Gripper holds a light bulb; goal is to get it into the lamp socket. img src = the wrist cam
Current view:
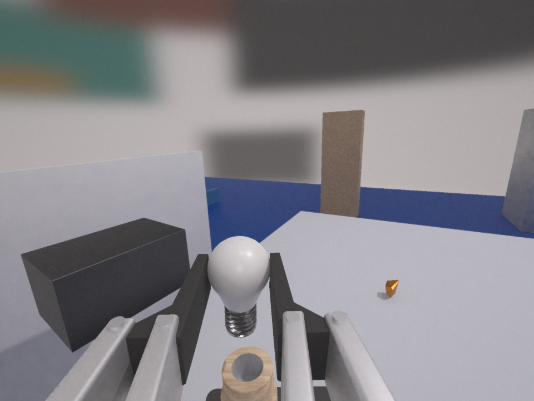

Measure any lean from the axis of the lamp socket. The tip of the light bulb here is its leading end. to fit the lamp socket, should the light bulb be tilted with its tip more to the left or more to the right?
right
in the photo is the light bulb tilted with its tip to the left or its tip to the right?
left
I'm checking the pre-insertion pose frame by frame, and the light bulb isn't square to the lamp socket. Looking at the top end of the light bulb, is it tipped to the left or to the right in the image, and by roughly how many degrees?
To the right, about 1.8°
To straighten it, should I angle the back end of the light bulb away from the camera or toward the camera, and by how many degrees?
Away from the camera, 4.0 degrees
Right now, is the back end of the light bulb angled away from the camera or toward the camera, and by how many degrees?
Toward the camera, 4.0 degrees
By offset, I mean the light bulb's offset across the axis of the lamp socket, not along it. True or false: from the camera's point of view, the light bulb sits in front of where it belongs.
False
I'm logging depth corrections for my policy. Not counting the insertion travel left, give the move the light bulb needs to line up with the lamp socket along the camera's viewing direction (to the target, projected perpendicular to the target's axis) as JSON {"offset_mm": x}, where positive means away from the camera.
{"offset_mm": -1.1}
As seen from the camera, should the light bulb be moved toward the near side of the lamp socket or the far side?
near
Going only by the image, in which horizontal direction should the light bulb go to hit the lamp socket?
Rightward
